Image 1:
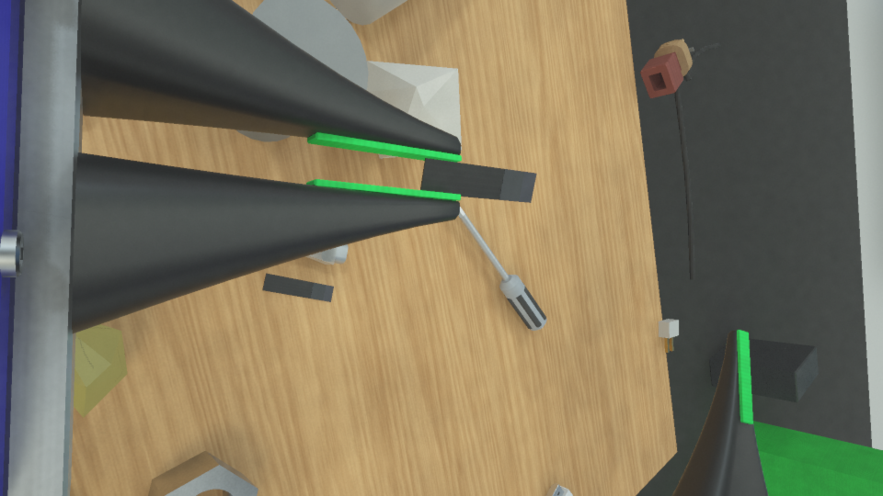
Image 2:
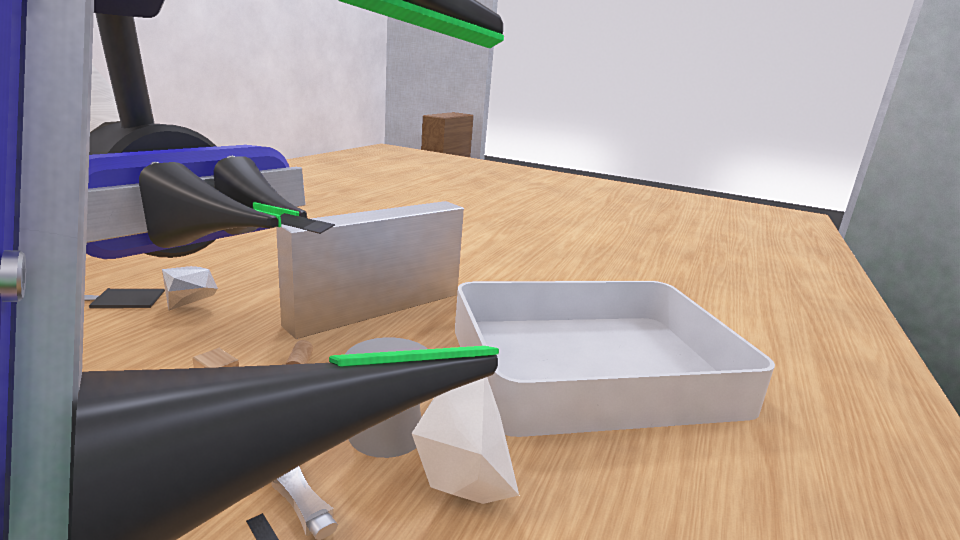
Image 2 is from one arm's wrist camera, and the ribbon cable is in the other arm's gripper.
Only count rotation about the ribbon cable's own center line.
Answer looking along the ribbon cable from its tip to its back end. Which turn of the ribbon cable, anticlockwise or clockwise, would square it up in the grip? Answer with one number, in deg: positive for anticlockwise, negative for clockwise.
-15
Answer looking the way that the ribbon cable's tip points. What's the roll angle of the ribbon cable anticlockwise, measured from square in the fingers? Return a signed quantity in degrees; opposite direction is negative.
-15
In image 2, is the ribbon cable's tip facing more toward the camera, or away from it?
toward
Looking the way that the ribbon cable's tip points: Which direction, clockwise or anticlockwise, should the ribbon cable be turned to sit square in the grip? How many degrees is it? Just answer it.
anticlockwise, 15°
